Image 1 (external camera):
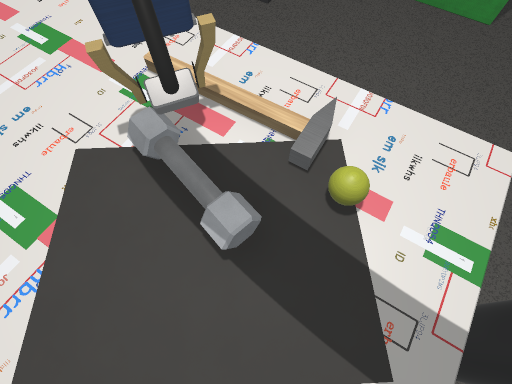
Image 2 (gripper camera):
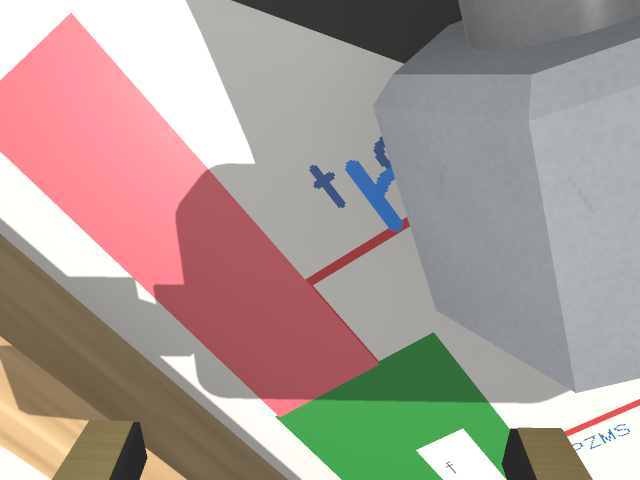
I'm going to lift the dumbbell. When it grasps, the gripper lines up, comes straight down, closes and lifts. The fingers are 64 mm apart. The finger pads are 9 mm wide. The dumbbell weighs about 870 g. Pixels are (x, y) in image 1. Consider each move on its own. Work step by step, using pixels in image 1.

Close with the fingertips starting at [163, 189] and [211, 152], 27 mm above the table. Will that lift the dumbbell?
Way in: clear.
The fingers overlap it by 6 mm from their tips.
They meet a corner or a slope.
That's too steep for friction to hold.
Answer: No.

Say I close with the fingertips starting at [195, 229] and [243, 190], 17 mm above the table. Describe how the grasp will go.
Way in: clear.
The fingers overlap it by 27 mm from their tips.
Width at the pads: 50 mm
Once gripped, the pads press on it head-on.
Weight: about 870 g
Center of mass: [189, 173], 51 mm horizontally from the middle of where it's gripped
That's more twist than the pads can resist.
Answer: It swings in the fingers, since they grip too far from its center of mass.
